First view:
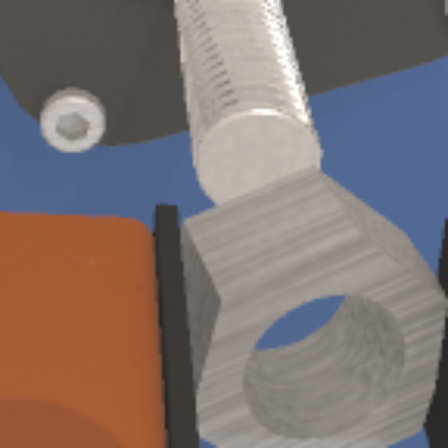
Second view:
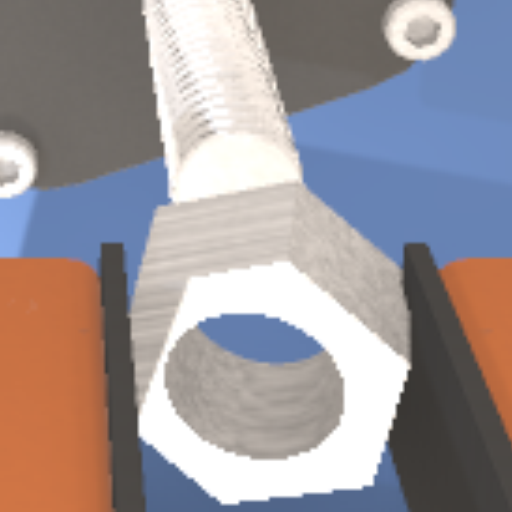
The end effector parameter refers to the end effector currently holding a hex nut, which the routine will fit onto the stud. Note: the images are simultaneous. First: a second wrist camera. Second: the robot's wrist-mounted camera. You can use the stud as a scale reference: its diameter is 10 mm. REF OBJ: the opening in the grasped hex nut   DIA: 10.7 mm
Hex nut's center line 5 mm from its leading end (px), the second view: [258, 347]
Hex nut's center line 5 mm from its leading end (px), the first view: [304, 331]
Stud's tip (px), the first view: [258, 165]
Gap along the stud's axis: 12.8 mm
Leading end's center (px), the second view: [265, 295]
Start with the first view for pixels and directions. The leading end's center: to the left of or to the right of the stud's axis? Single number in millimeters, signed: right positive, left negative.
-0.2
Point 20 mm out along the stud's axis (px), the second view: [281, 381]
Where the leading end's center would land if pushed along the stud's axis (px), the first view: [257, 174]
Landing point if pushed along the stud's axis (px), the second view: [240, 184]
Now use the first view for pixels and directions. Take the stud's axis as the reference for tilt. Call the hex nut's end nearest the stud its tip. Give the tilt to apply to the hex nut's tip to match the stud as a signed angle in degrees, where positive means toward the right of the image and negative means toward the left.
+13°
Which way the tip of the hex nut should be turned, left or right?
It should be turned to the right.
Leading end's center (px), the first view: [278, 282]
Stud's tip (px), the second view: [238, 192]
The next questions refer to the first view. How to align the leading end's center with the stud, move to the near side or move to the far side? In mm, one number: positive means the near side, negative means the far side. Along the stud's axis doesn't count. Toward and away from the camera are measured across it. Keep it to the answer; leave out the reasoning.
0.7
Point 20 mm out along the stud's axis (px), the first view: [294, 347]
